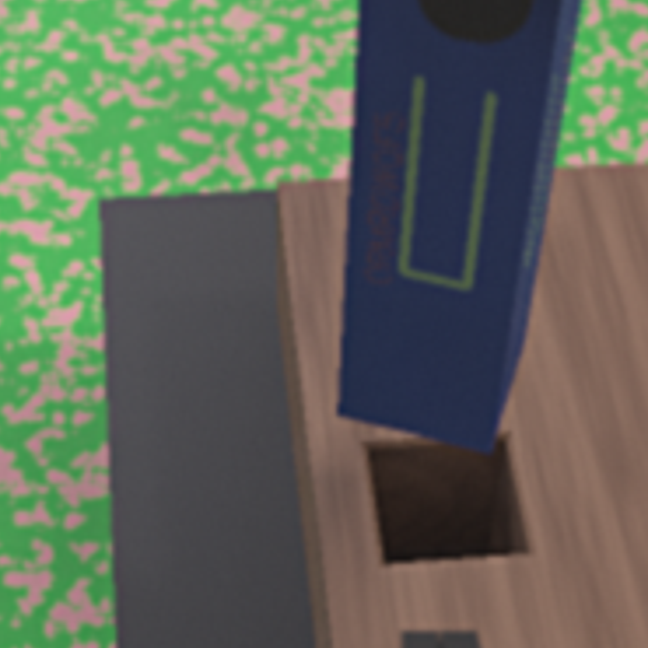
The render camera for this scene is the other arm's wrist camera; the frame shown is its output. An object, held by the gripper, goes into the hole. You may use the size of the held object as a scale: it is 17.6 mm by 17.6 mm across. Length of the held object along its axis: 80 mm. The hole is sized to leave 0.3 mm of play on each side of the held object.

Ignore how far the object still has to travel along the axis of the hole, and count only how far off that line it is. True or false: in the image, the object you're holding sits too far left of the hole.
True
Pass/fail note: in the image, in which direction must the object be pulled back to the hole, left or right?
Right
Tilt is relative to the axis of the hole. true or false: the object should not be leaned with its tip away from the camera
false
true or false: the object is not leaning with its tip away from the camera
true
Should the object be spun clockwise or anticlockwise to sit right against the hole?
anticlockwise
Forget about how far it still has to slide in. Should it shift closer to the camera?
No
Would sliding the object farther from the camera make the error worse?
No
